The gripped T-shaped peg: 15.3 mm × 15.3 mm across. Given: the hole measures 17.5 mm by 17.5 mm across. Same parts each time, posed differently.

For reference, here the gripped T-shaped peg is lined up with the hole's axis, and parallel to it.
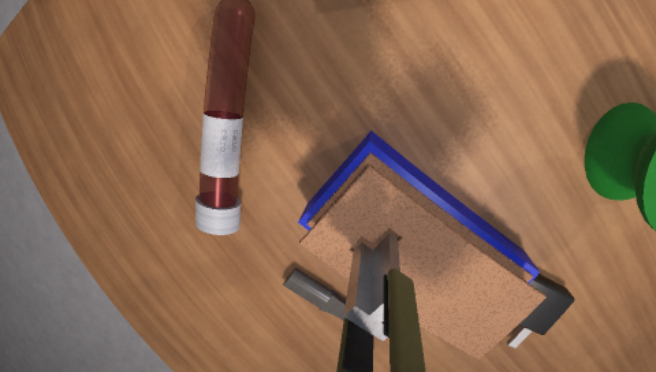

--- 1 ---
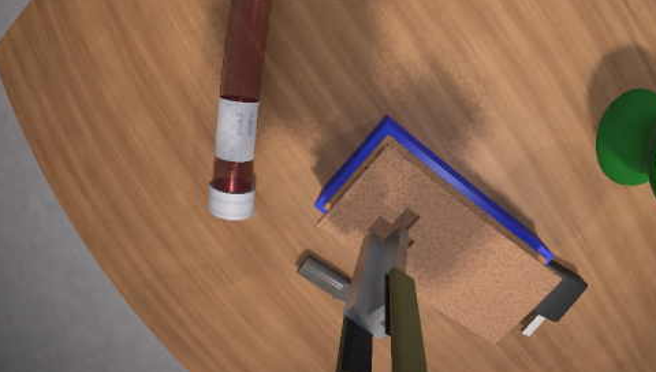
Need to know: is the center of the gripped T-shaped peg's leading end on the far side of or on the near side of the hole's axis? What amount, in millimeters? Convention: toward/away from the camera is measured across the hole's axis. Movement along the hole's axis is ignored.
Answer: far side, 3.5 mm

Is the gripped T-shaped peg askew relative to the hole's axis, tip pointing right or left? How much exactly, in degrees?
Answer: right, 5°

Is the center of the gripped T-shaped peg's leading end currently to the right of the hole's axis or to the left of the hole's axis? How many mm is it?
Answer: left, 3.5 mm

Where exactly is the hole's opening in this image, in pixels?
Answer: (398, 227)

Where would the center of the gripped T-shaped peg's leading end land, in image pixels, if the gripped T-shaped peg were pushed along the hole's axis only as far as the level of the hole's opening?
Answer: (390, 236)

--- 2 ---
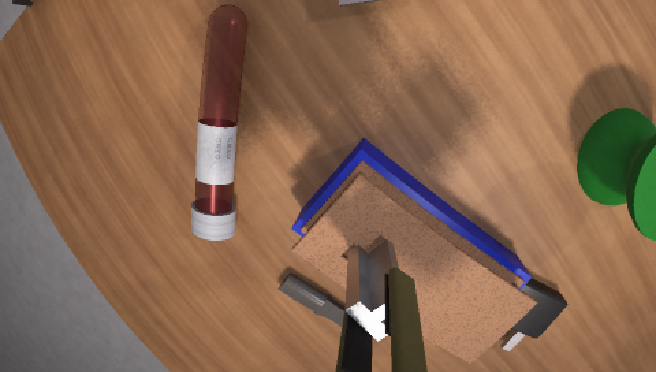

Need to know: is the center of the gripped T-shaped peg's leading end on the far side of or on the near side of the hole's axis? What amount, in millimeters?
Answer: near side, 1.8 mm

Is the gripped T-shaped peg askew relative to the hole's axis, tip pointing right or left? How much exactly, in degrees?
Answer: left, 3°

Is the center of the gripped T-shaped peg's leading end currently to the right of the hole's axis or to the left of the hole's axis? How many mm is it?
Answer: right, 1.4 mm

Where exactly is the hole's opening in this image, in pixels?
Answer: (371, 254)

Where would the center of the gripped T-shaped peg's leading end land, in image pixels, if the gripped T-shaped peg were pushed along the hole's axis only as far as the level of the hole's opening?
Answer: (375, 250)

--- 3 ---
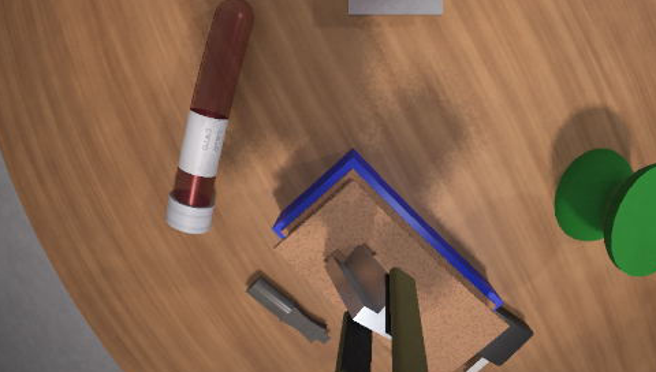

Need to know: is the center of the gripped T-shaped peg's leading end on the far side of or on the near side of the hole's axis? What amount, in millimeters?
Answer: near side, 1.2 mm

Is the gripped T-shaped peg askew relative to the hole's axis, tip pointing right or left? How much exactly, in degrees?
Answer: left, 14°

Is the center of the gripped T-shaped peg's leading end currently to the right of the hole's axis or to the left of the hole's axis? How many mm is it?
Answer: left, 1.3 mm

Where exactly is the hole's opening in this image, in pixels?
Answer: (354, 261)

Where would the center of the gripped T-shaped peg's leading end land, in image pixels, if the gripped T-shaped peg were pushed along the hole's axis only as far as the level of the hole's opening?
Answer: (350, 258)

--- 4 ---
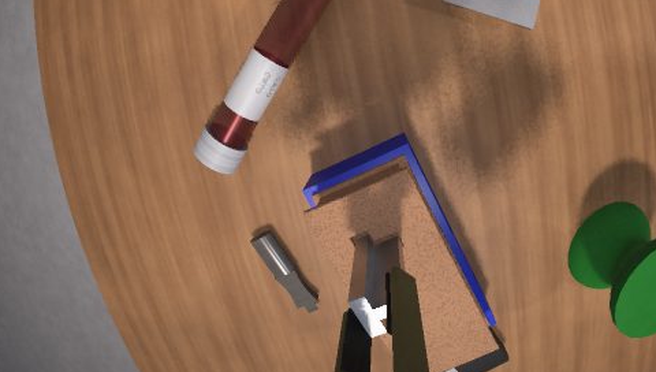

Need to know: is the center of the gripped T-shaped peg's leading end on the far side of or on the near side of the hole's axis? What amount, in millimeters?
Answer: 0.0 mm

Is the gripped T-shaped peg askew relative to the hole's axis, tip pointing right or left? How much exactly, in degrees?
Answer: 0°

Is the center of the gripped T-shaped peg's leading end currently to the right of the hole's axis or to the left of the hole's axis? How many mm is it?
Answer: right, 0.9 mm

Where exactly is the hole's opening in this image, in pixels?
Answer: (379, 247)

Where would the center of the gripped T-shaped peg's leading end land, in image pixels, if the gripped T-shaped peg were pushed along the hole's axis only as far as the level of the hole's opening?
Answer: (382, 247)

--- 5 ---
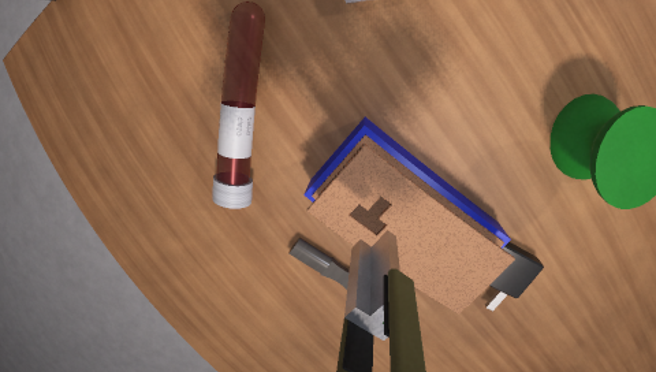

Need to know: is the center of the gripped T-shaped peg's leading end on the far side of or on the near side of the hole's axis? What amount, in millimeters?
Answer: near side, 2.2 mm

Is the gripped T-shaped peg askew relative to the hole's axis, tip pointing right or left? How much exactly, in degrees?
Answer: right, 1°

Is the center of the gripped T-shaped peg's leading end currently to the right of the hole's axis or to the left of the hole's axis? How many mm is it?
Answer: right, 1.5 mm

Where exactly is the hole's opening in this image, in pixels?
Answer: (374, 213)

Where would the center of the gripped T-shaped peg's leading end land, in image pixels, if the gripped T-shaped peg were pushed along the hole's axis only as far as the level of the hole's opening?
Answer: (377, 209)

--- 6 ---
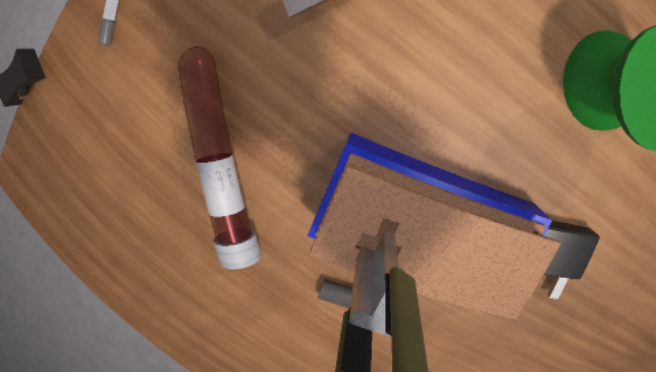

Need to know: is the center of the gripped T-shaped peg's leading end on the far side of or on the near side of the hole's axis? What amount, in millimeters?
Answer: near side, 0.2 mm

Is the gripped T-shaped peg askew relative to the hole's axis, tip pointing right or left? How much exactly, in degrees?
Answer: 0°

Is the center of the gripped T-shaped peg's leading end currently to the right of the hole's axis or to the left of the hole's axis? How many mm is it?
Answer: left, 0.4 mm

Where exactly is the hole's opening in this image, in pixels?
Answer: (383, 238)

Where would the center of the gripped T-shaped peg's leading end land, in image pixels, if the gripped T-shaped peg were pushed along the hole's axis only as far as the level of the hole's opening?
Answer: (382, 237)

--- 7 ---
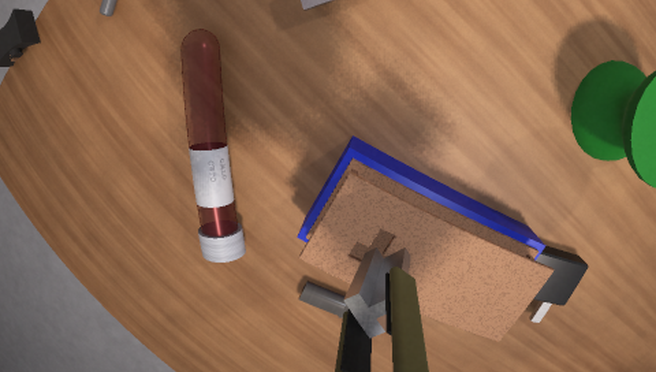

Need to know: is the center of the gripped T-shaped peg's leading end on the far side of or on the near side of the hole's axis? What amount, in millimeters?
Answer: far side, 3.0 mm

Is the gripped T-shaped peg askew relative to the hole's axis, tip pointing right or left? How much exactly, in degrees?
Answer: right, 6°

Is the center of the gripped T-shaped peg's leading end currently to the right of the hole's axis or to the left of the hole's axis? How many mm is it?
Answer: right, 5.3 mm

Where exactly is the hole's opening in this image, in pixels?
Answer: (377, 249)

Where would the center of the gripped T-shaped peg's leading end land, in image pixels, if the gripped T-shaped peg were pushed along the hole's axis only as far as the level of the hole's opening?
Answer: (390, 255)
